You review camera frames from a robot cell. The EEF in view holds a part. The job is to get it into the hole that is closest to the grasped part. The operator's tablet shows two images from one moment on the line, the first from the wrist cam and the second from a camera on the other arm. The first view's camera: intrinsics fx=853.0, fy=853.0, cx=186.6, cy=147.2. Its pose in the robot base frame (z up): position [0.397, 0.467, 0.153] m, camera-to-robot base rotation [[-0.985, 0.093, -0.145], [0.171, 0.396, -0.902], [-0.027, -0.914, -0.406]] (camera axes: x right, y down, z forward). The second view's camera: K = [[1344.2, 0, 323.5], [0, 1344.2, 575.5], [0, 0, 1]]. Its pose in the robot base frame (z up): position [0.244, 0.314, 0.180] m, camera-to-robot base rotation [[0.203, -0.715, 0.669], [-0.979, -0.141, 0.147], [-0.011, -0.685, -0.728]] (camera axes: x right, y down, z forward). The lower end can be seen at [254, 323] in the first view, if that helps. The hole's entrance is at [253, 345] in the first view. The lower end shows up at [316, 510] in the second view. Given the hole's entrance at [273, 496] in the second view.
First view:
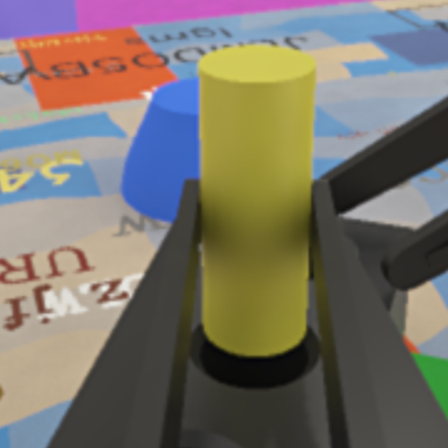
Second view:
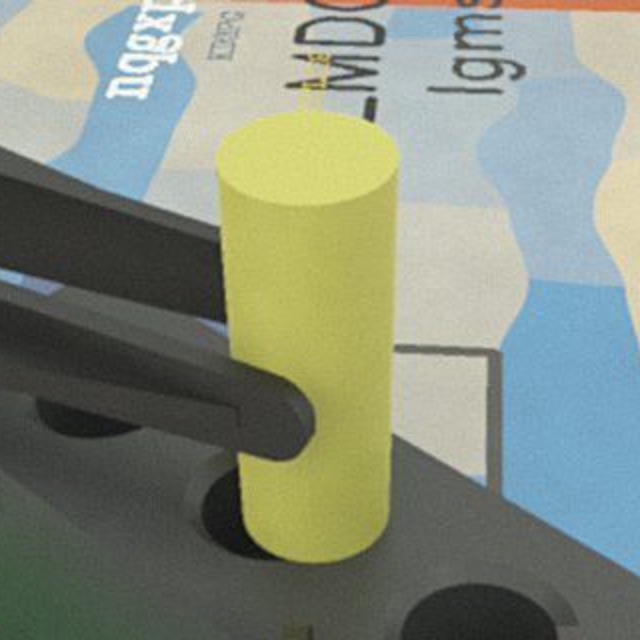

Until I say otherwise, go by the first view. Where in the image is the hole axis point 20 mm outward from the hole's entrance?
[254, 246]

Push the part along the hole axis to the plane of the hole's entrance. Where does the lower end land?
[254, 324]

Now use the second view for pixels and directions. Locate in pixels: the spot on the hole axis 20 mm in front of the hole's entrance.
[267, 374]

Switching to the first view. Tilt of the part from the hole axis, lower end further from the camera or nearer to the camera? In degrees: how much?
0 degrees

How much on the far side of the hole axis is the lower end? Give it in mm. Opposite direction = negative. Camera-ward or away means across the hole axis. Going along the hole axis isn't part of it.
+6.1

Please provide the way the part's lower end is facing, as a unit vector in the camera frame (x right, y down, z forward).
[0.02, 0.91, 0.41]

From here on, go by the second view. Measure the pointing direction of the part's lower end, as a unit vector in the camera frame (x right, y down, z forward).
[0.01, 0.68, 0.73]

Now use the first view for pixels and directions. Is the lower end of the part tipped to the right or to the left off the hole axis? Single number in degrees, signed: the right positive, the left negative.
0

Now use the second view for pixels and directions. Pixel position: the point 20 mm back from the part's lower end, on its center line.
[313, 387]

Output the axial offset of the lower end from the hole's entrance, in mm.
0.2

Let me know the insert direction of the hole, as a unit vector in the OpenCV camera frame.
[0.01, 0.68, 0.73]

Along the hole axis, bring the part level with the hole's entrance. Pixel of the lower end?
[316, 511]

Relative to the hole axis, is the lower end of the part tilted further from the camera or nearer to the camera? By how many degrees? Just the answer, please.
0 degrees

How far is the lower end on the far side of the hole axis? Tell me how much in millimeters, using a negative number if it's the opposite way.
-3.0

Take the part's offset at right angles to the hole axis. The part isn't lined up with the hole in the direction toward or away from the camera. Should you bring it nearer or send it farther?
Farther
